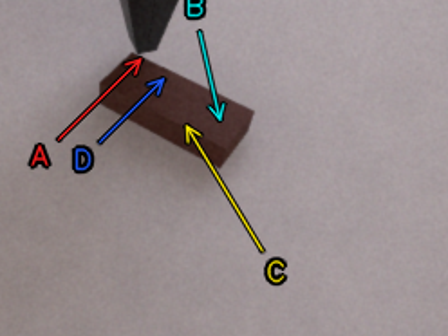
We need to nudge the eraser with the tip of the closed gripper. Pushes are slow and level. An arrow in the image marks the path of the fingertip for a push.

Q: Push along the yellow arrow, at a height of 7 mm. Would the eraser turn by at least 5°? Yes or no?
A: Yes
